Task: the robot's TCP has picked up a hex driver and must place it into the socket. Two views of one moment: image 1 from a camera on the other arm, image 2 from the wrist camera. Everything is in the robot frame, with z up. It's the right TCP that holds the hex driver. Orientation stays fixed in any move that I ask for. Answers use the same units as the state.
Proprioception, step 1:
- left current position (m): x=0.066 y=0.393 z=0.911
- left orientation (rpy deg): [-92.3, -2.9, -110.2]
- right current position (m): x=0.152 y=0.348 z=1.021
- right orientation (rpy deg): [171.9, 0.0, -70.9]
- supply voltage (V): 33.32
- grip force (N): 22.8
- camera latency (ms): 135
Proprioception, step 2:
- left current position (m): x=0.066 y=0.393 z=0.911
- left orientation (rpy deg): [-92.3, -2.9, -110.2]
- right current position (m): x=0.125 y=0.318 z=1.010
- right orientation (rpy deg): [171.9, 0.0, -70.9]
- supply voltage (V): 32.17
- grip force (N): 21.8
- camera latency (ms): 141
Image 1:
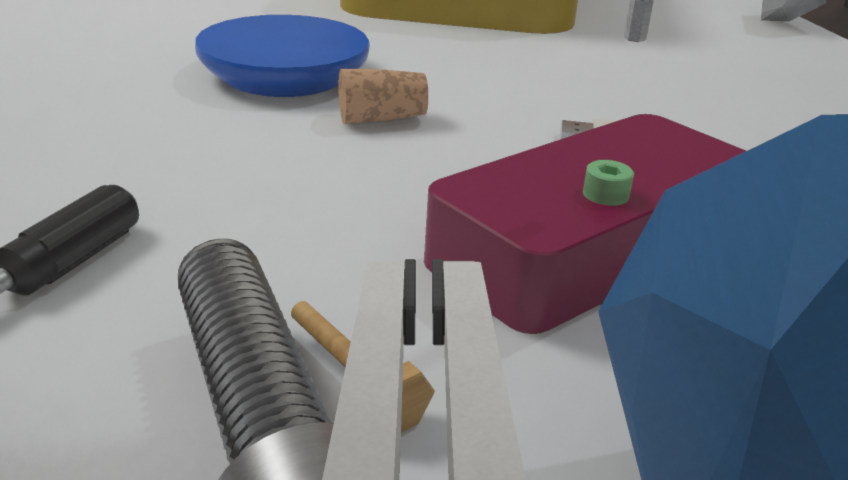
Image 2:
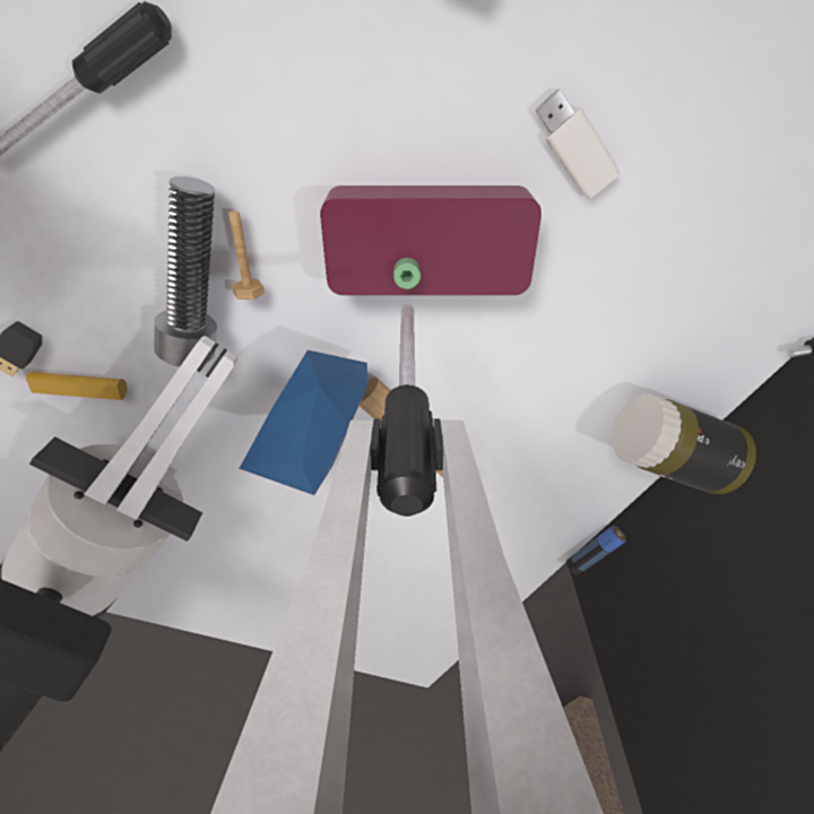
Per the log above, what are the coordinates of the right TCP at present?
x=0.125 y=0.318 z=1.010

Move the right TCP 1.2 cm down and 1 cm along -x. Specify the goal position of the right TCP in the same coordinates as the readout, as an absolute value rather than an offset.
x=0.115 y=0.318 z=0.998

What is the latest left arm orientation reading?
[-92.3, -2.9, -110.2]
